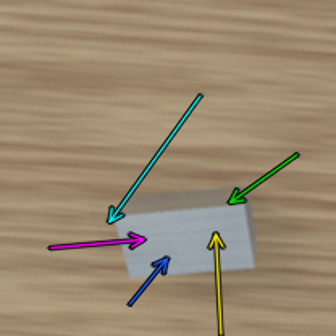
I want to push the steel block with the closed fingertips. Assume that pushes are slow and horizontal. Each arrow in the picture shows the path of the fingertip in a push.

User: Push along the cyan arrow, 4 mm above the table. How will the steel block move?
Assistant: It slides, and turns counterclockwise by about 25° (seen from above).
